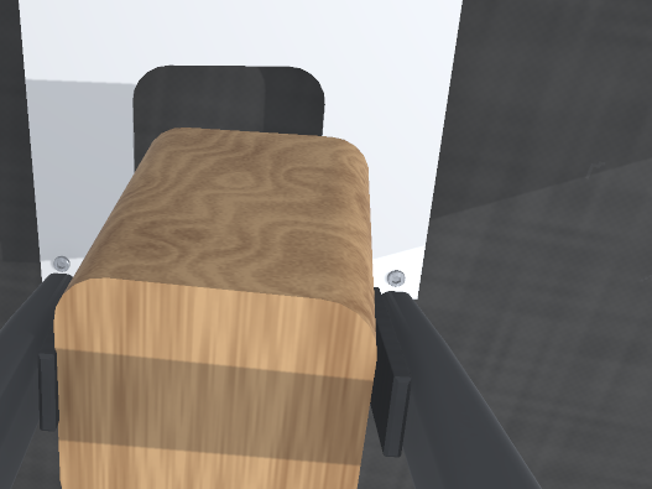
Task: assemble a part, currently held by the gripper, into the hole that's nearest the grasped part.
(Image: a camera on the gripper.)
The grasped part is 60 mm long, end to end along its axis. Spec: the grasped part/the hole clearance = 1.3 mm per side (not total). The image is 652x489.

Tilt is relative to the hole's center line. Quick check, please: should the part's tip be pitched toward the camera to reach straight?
Yes
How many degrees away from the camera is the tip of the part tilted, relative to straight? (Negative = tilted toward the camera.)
2.0°
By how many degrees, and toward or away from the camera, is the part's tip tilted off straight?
2.0 degrees, away from the camera.
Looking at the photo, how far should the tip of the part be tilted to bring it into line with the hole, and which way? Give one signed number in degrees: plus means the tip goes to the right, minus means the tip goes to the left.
-4.1°
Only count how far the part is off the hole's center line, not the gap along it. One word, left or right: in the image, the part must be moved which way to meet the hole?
left
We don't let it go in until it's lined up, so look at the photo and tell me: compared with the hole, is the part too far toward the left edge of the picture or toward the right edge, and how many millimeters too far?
Toward the right edge, 6.3 mm
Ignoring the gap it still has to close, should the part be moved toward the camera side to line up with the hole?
No
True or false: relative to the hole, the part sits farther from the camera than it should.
False
